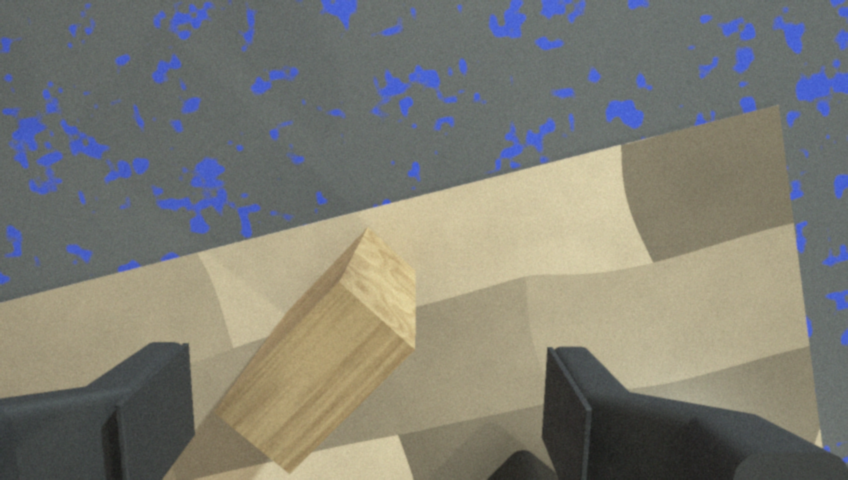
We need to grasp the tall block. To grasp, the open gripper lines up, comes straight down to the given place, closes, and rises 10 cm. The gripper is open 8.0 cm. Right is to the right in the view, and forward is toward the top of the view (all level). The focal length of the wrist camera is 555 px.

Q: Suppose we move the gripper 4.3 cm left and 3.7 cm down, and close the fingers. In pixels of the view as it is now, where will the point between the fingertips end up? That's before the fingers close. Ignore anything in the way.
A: (232, 335)

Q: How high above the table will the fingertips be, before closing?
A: 4.4 cm

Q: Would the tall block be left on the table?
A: Yes.

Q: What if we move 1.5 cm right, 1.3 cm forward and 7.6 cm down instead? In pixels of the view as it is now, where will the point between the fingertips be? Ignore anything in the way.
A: (427, 259)

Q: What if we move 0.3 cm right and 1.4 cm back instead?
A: (382, 447)
